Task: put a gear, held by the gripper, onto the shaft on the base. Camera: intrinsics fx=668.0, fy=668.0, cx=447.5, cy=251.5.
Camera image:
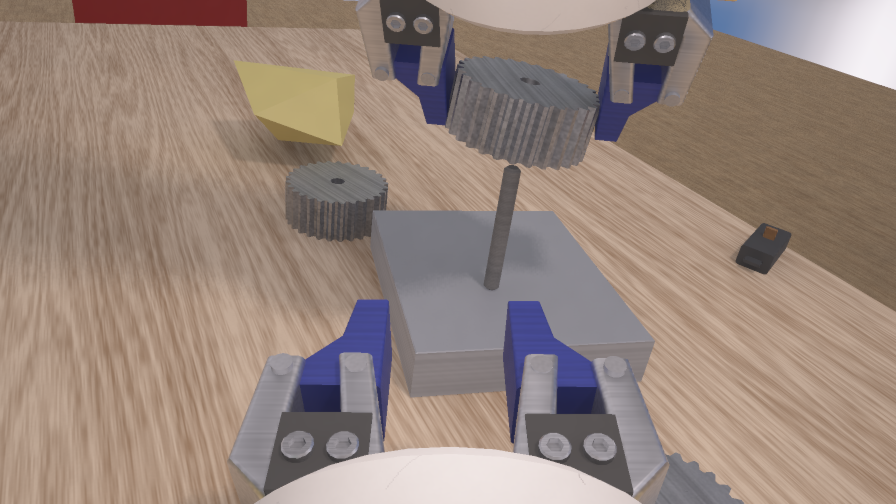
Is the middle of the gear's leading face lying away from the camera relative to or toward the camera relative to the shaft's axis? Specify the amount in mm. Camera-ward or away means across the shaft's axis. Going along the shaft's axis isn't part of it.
Away, 1.1 mm
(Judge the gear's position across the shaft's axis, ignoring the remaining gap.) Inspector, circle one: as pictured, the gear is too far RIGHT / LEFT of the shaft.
Left
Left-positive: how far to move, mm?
-1.5 mm
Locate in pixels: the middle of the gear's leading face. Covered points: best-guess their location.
[514, 137]
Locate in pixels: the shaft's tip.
[513, 167]
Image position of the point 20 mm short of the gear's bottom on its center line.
[530, 82]
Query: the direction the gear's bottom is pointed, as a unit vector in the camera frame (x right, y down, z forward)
[-0.21, 0.84, 0.50]
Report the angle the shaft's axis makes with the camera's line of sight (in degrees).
68.4°
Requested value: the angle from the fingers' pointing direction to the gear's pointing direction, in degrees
27.0°
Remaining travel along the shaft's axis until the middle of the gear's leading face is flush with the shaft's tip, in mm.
10.5 mm
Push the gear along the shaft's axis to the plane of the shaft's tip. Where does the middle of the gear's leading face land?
[509, 165]
